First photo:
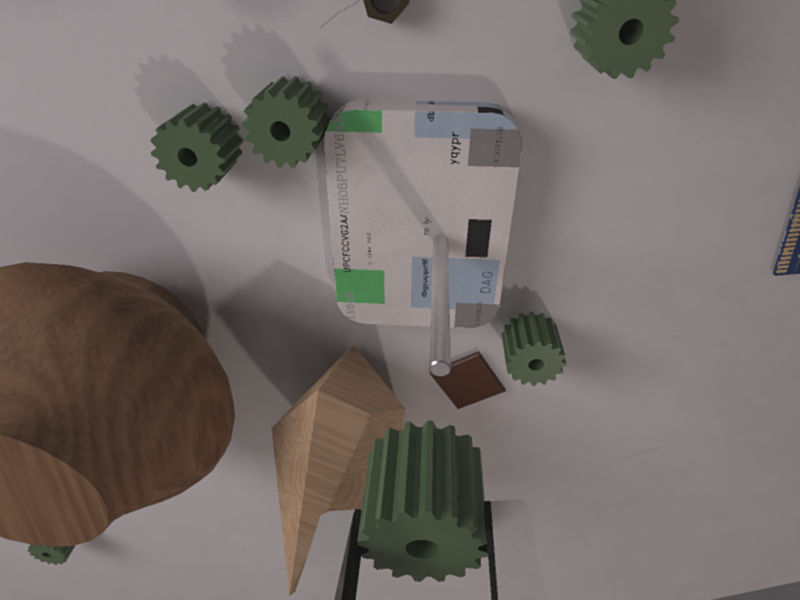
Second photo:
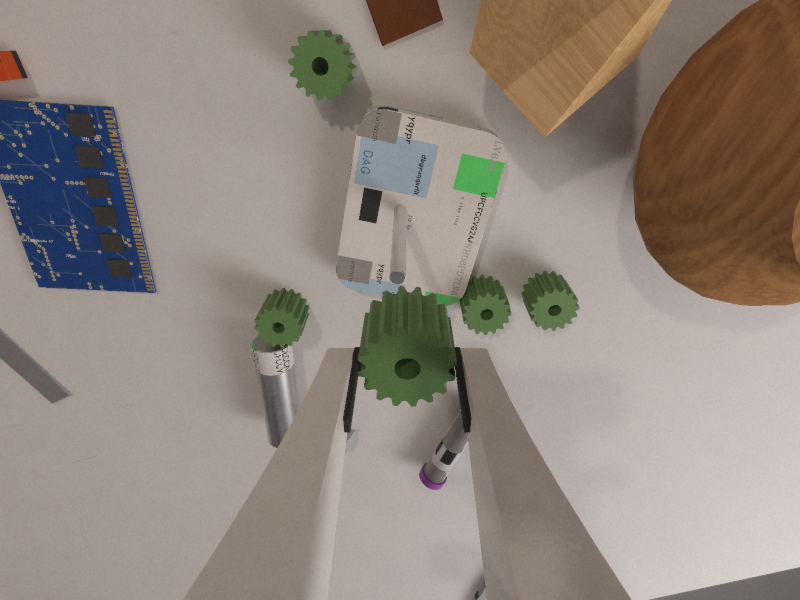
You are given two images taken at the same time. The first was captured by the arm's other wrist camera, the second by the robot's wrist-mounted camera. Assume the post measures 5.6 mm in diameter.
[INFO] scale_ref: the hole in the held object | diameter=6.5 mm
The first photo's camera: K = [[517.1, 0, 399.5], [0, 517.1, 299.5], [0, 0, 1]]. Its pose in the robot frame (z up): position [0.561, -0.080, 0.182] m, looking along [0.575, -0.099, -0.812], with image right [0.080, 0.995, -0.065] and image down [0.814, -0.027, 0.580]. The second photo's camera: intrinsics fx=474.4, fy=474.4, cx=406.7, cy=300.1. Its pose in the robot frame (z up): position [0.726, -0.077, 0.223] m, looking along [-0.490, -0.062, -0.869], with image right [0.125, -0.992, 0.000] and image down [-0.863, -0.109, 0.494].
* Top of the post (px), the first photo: [440, 369]
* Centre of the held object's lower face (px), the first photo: [425, 458]
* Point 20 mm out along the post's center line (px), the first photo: [440, 429]
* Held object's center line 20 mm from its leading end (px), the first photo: [422, 547]
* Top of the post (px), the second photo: [397, 277]
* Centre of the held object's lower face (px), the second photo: [407, 324]
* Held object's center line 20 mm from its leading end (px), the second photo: [407, 367]
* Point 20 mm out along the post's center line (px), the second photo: [396, 308]
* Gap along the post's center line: 28 mm
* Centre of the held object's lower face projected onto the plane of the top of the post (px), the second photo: [407, 278]
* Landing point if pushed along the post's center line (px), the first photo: [428, 369]

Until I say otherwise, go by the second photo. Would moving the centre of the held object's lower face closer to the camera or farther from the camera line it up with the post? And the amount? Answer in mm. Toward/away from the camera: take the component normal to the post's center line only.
0 mm

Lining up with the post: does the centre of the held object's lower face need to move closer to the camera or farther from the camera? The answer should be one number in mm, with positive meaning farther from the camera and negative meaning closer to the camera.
0

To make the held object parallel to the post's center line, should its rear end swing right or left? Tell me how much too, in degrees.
0°

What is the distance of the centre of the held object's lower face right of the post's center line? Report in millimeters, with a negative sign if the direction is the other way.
3

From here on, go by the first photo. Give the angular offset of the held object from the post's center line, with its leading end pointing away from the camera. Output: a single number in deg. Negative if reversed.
0
